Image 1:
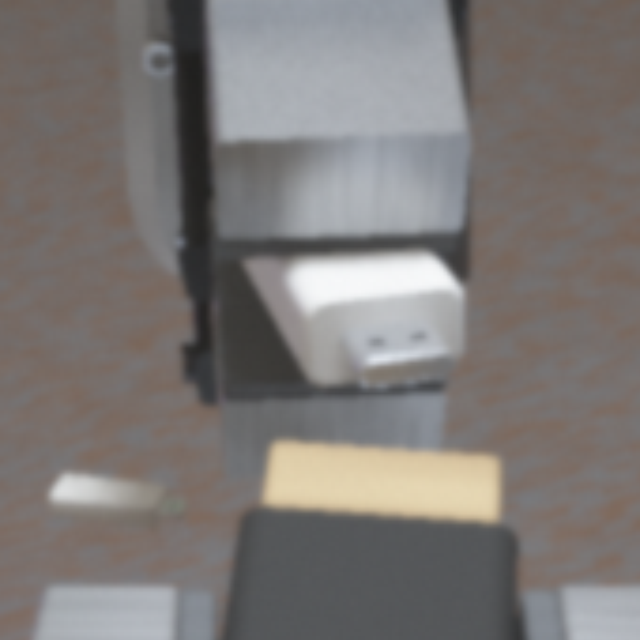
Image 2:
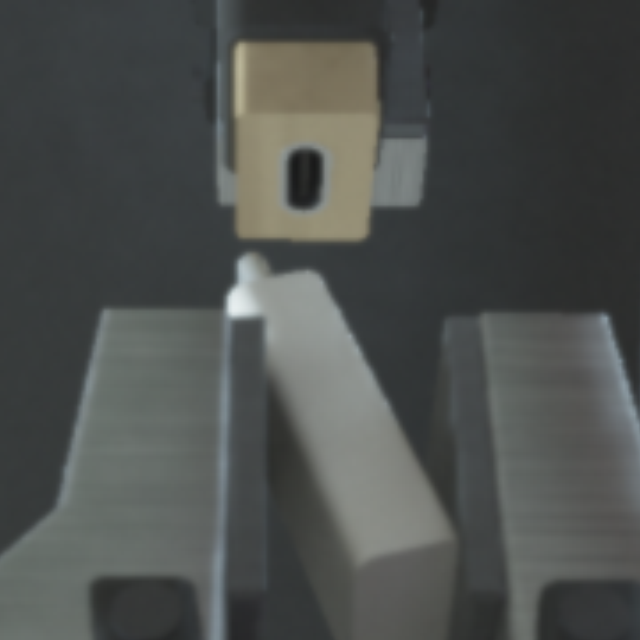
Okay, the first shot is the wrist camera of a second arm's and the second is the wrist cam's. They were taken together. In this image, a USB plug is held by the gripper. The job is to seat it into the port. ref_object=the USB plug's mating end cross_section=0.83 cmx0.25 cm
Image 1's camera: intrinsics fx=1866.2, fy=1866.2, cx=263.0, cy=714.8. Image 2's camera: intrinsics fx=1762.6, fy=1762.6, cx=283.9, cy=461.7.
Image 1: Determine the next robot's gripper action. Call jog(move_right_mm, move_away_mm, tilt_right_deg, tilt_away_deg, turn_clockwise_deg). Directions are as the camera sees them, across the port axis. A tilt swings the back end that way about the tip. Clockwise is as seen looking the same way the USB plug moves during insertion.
jog(-1.2, 4.8, 17, -17, -1)

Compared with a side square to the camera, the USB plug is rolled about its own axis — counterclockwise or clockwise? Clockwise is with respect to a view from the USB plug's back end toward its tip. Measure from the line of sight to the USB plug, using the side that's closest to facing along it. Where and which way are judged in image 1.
Counterclockwise

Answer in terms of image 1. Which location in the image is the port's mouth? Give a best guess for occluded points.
(381, 506)

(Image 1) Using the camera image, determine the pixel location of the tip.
(408, 369)

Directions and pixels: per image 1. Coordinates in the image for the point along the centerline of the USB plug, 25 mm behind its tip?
(335, 262)

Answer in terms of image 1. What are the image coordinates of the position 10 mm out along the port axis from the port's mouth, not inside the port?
(389, 422)

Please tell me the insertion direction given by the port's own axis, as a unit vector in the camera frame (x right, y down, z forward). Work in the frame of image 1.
[-0.10, 0.77, -0.63]

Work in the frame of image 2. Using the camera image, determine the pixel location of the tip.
(251, 289)

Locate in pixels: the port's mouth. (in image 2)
(304, 179)

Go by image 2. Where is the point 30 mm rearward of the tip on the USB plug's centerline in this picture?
(361, 521)

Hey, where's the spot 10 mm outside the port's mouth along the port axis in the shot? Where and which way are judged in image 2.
(306, 270)

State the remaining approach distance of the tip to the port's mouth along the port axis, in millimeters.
11 mm

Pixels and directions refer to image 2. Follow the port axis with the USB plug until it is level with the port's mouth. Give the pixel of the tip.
(251, 187)

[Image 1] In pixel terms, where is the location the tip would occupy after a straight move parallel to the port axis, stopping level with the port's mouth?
(400, 463)

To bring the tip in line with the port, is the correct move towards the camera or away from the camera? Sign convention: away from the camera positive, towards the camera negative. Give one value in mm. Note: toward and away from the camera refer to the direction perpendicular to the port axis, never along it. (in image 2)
-1

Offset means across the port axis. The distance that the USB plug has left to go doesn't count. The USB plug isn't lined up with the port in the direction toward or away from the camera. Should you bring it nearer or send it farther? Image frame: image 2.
Nearer

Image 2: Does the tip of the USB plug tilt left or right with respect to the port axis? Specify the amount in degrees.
Left, 16.6°

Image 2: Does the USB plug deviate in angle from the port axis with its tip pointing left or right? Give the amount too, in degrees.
Left, 16.6°
